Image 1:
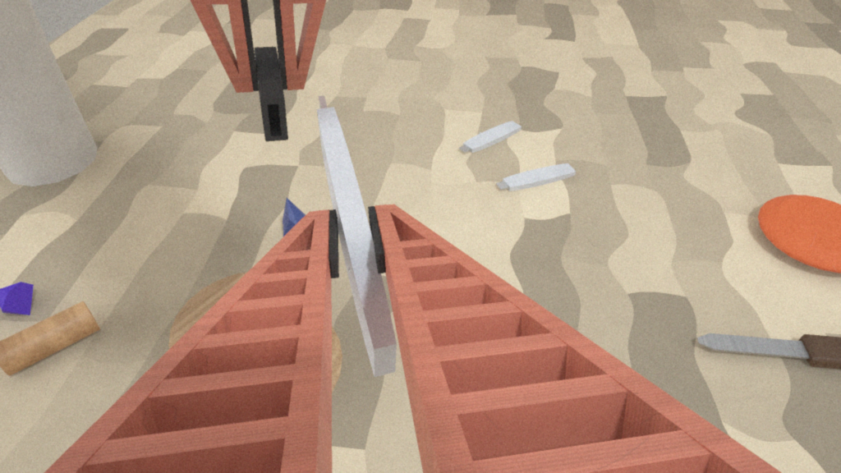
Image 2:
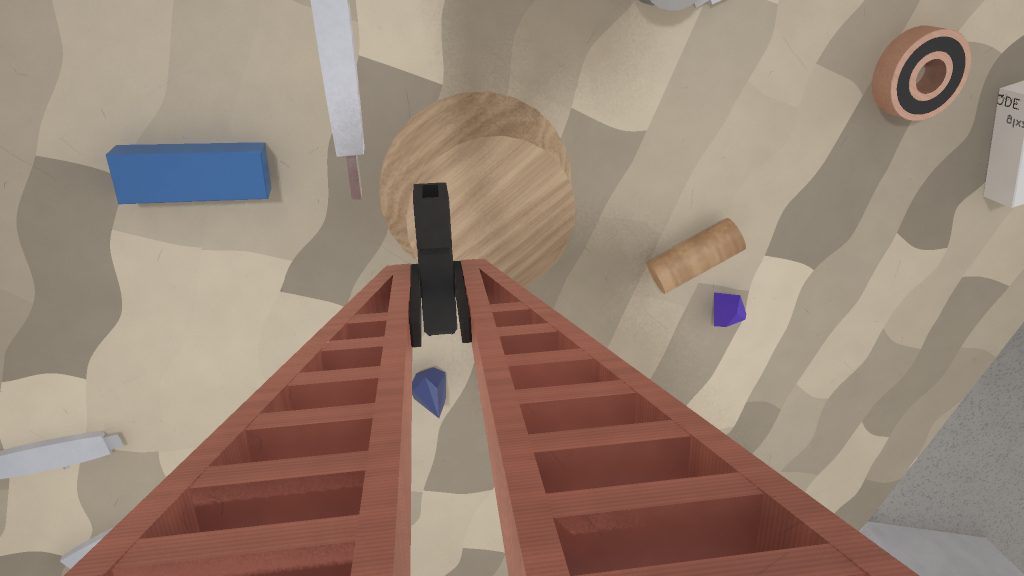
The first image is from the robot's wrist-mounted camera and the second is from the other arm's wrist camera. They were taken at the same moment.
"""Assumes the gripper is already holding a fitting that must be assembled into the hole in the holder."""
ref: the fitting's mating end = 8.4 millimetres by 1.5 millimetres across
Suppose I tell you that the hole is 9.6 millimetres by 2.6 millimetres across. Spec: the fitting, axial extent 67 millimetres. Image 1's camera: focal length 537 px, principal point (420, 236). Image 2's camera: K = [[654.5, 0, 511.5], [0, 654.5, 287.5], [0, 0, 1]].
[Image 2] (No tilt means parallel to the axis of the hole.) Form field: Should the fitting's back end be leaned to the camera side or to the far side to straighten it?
The back end should be leaned 4° to the camera side.

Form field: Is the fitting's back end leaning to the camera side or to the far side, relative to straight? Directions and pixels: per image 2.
The back end leans 4° to the far side.

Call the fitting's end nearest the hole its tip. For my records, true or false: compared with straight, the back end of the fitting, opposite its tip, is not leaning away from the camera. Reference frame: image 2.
False

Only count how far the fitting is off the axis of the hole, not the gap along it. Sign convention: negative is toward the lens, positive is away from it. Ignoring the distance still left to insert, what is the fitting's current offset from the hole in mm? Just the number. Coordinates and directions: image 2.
-2.3

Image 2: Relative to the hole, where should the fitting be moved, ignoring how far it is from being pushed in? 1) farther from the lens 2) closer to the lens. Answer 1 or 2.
1

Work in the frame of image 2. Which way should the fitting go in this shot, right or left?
It should go right.

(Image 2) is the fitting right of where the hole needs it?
no

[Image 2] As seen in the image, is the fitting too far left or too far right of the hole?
Too far left
